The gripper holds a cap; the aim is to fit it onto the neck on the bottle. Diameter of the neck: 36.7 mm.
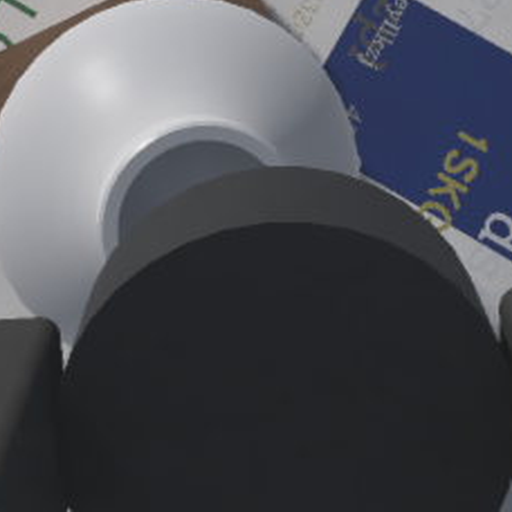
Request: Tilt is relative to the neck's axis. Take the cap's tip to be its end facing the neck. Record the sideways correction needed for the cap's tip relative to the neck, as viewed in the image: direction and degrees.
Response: Left, 9.8°

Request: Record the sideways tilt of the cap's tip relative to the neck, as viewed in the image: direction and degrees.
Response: Right, 9.8°

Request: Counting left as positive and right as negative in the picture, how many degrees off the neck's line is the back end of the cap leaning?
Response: 9.8°

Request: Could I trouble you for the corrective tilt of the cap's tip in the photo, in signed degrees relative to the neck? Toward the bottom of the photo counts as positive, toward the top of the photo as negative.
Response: +13.3°

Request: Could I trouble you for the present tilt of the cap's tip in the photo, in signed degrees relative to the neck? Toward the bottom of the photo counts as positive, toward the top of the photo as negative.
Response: -13.3°
